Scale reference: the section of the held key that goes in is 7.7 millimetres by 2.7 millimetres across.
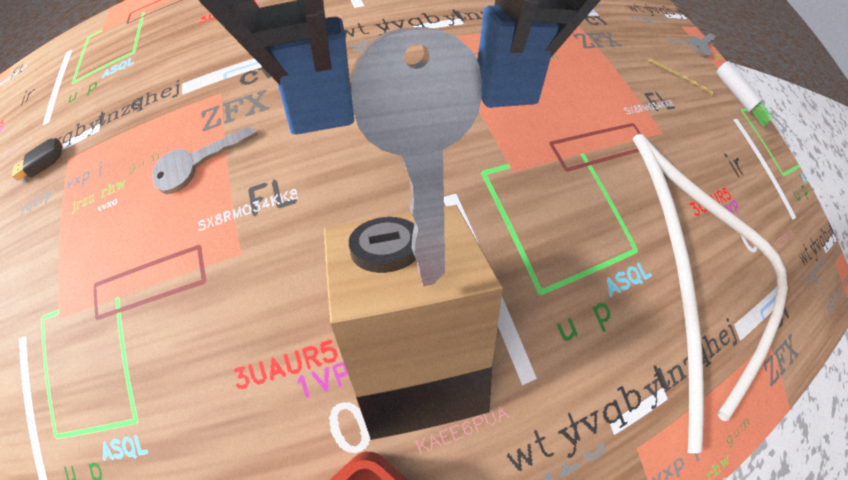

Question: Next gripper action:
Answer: Move the held key 9.2 mm to the left and 20.4 mm further from the camera. Then slide it straight in.
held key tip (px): [427, 281]
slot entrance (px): [384, 237]
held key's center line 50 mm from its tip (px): [414, 49]
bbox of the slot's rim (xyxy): [368, 231, 401, 244]
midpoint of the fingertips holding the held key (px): [417, 103]
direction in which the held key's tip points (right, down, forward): [0.04, 0.78, 0.62]
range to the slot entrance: 10.5 cm
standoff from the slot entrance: 2.2 mm
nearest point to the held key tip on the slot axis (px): [383, 231]
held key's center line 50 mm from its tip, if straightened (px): [414, 49]
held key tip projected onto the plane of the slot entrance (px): [427, 288]
